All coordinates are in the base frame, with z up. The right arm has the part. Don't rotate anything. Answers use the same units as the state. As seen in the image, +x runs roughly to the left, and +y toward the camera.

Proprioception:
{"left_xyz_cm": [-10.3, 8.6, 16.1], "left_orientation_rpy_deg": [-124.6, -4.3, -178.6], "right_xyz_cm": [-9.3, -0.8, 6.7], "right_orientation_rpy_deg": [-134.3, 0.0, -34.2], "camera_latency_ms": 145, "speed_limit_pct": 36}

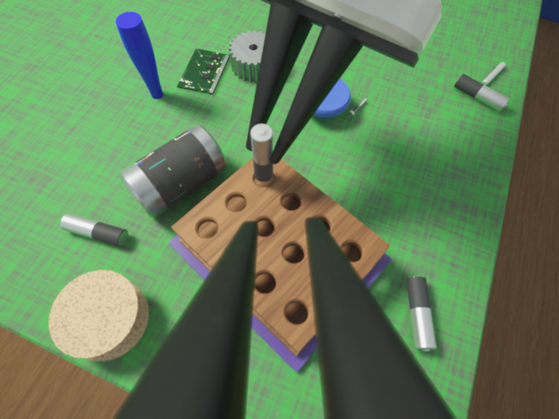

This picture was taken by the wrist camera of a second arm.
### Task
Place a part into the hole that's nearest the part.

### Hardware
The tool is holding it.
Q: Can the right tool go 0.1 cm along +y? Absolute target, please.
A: [-9.3, -0.7, 6.7]
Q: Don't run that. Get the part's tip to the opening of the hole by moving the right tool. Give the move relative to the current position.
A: [0.0, 0.0, -0.5]
